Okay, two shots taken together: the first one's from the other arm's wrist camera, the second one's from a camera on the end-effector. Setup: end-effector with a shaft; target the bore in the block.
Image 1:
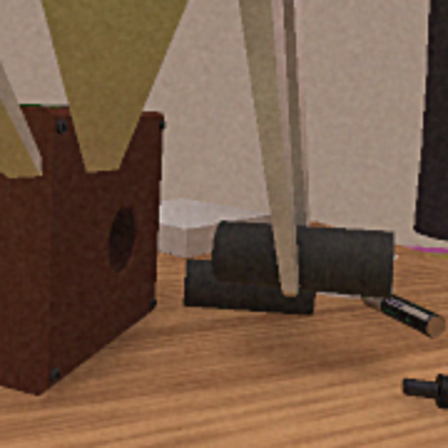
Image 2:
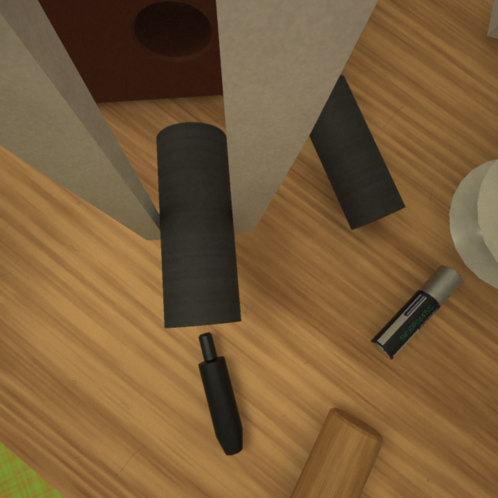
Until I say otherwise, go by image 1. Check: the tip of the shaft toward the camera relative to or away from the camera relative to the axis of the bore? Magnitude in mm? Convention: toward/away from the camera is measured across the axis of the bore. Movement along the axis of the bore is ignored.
Away, 3.5 mm
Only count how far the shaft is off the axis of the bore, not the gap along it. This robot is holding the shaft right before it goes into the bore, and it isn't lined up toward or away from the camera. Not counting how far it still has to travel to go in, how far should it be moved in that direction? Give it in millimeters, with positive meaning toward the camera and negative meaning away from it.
+3.5 mm
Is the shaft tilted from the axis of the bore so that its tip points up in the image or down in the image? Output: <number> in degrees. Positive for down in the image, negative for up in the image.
3
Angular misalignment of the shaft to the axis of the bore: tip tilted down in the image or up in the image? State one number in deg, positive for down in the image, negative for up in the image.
3
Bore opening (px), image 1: (124, 240)
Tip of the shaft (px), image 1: (220, 250)
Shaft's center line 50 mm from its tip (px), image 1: (365, 263)
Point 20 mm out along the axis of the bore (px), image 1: (172, 246)
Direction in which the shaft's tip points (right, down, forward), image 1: [-0.92, -0.04, 0.40]
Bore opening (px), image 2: (173, 35)
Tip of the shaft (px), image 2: (192, 140)
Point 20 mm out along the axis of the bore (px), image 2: (177, 90)
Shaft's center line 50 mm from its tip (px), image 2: (201, 295)
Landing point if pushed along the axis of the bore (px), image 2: (184, 34)
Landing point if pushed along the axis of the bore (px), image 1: (128, 238)
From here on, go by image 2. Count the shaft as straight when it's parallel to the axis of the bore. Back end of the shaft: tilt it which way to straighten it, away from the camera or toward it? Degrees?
Away from the camera, 3°
